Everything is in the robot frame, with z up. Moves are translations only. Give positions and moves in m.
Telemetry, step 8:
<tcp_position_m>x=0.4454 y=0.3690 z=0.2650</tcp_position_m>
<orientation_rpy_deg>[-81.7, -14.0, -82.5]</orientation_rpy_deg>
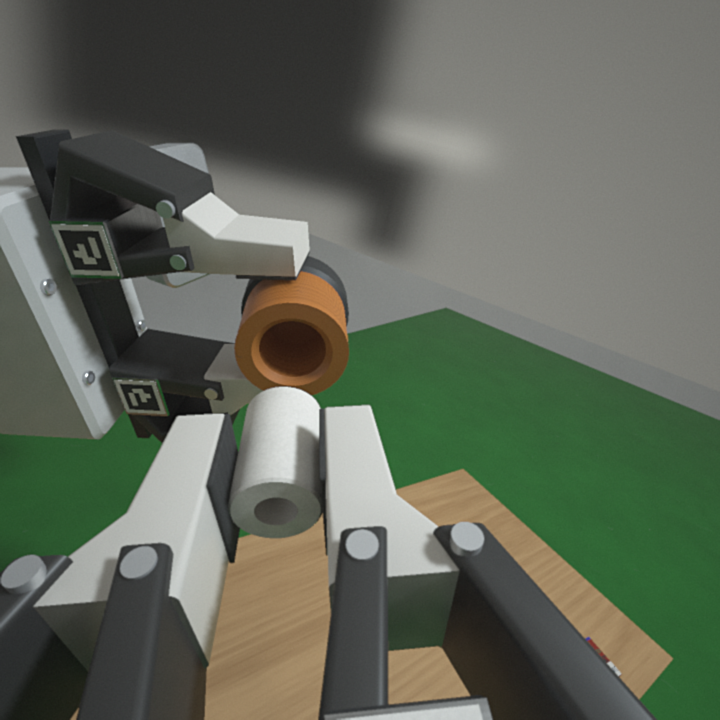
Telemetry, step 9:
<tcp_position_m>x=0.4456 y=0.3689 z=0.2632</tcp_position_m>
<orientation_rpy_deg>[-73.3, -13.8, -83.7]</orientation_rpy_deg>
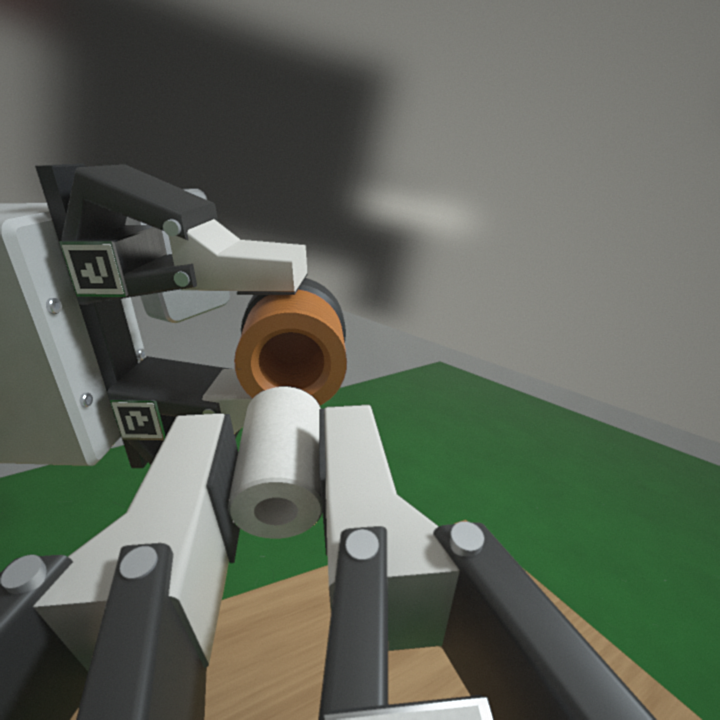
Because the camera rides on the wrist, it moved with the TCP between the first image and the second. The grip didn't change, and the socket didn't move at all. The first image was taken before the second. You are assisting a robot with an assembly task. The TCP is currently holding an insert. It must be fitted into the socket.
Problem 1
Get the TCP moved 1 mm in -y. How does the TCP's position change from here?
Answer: x=0.0000 y=-0.0010 z=0.0000

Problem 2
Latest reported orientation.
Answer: [-73.3, -13.8, -83.7]

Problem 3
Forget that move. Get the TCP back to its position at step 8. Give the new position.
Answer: x=0.4454 y=0.3690 z=0.2650
